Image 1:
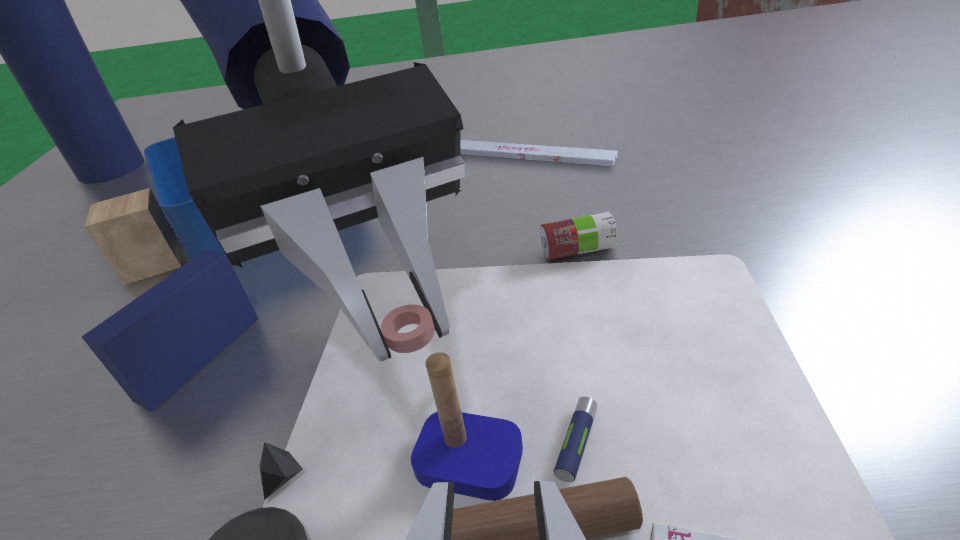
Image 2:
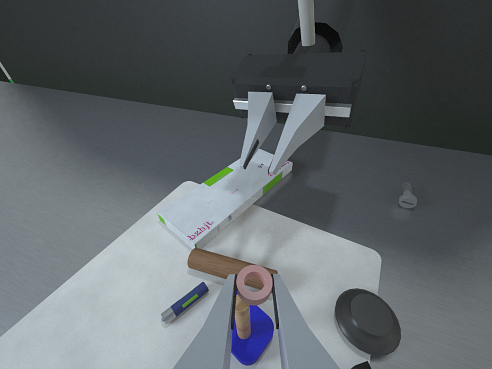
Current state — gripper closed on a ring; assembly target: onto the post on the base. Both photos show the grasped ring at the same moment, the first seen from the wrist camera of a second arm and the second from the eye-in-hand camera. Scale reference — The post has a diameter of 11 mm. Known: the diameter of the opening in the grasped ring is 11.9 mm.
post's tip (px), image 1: (437, 361)
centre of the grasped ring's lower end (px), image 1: (410, 334)
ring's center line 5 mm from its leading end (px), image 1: (407, 325)
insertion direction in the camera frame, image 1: [0.11, 0.79, 0.61]
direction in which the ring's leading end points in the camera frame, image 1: [0.15, 0.77, 0.62]
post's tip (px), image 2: (241, 302)
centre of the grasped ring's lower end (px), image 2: (254, 287)
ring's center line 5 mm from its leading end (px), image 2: (254, 283)
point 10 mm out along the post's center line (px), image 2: (240, 295)
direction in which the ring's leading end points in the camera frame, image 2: [-0.02, 0.76, 0.64]
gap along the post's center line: 20.9 mm
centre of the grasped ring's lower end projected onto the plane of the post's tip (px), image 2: (254, 302)
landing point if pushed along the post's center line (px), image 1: (419, 369)

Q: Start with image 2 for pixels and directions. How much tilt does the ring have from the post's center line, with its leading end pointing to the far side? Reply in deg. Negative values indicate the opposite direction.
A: 0

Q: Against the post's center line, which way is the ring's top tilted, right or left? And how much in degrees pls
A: right, 2°

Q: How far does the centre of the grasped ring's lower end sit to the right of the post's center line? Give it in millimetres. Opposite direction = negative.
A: 8.5

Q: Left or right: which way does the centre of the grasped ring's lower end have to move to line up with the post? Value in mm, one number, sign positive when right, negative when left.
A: -8.5
